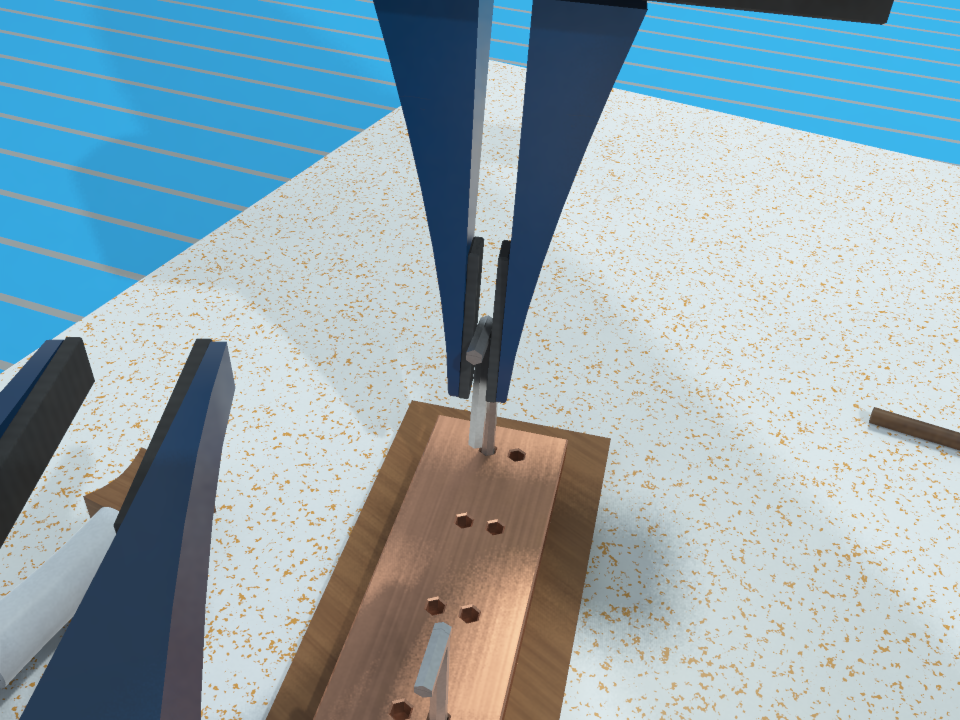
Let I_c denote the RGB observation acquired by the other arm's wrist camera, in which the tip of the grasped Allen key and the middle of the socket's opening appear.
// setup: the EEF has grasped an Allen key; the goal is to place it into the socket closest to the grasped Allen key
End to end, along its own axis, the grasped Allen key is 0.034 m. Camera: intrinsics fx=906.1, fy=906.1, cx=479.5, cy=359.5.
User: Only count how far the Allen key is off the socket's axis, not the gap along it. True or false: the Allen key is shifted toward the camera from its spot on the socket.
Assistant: False
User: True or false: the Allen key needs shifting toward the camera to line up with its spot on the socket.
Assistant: True
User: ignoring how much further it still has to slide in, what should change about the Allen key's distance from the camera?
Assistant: make it closer
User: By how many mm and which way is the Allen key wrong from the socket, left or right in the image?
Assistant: 1.8 mm right
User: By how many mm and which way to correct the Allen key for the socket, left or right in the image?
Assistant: 1.8 mm left
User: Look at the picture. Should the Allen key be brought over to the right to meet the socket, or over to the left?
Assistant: left
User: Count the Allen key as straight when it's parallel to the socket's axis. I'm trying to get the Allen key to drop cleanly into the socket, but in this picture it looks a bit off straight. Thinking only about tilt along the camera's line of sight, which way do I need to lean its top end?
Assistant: Toward the camera
